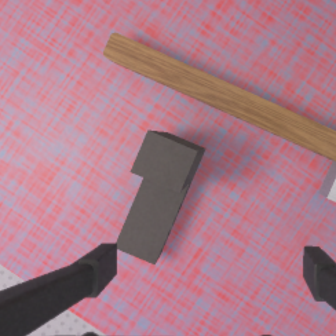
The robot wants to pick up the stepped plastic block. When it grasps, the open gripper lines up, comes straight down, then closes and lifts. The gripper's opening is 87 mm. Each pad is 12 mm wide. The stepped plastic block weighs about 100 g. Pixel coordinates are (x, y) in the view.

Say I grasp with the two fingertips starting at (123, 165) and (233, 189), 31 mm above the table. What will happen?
It's held firmly, and lifts cleanly.
